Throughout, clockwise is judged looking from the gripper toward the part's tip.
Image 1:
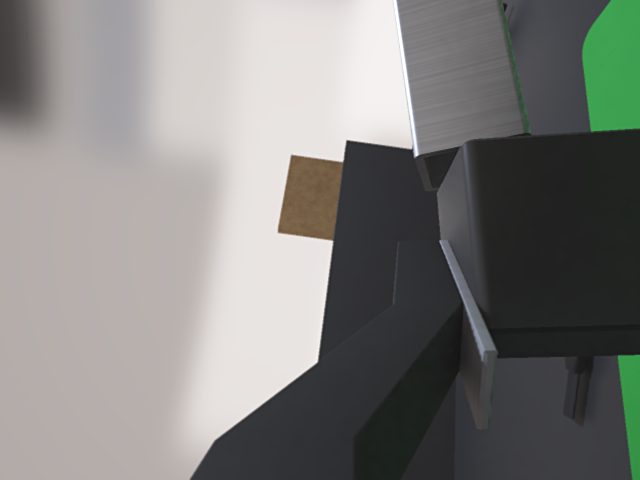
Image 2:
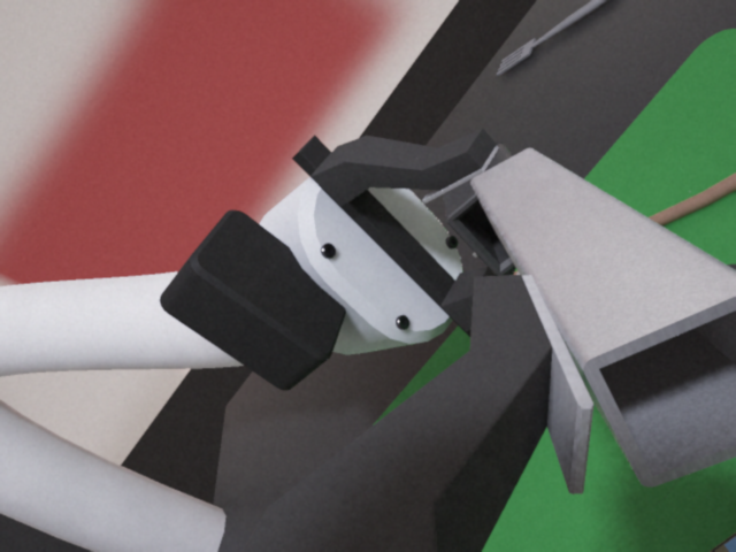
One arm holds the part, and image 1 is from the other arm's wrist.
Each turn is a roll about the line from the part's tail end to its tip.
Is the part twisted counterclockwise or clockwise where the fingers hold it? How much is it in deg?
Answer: counterclockwise, 26 degrees
